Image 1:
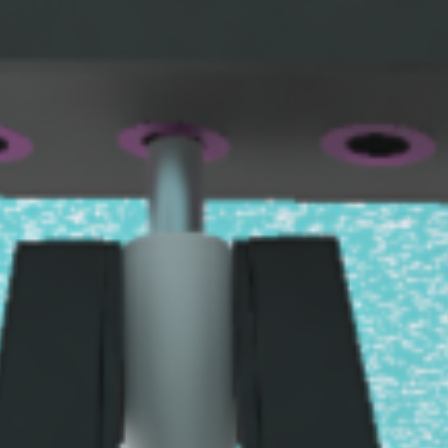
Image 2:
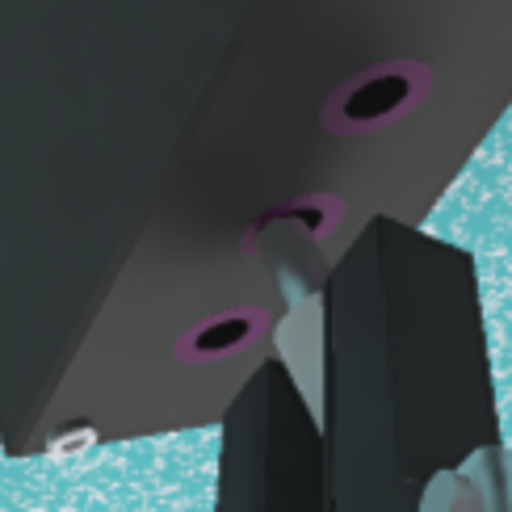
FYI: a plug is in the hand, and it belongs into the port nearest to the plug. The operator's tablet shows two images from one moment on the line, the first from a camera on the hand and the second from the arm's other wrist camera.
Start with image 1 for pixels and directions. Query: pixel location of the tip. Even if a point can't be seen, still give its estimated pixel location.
[174, 139]
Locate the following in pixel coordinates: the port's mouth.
[173, 143]
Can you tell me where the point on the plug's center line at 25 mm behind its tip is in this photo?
[179, 394]
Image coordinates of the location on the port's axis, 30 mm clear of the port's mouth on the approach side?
[148, 447]
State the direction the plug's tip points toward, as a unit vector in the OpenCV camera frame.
[-0.02, -0.95, 0.32]
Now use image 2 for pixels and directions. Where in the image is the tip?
[276, 229]
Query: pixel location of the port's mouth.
[293, 226]
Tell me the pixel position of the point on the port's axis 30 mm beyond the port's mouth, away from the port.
[413, 496]
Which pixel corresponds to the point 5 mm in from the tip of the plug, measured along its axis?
[298, 269]
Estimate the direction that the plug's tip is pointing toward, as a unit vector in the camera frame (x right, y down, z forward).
[-0.42, -0.77, 0.48]
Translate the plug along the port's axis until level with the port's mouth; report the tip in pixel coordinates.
[274, 224]
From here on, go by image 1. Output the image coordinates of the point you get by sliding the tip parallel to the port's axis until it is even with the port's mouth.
[175, 134]
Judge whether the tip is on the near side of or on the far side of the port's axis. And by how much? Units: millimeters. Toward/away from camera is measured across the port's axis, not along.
near side, 2 mm
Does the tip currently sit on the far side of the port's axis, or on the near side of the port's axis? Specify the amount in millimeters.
near side, 2 mm
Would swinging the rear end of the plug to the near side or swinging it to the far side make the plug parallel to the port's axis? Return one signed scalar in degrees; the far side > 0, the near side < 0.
0
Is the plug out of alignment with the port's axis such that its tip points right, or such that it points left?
left
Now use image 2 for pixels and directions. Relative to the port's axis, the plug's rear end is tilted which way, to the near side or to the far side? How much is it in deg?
near side, 4 deg
